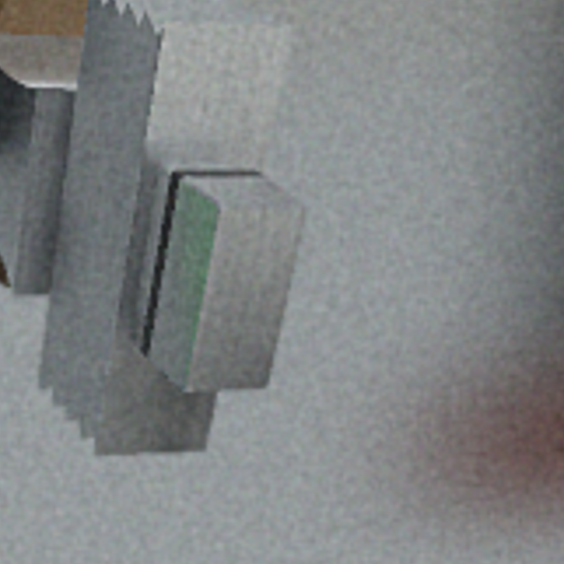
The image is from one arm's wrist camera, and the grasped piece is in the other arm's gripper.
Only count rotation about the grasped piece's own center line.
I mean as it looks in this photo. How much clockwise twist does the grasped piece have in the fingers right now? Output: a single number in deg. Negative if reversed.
-9.4
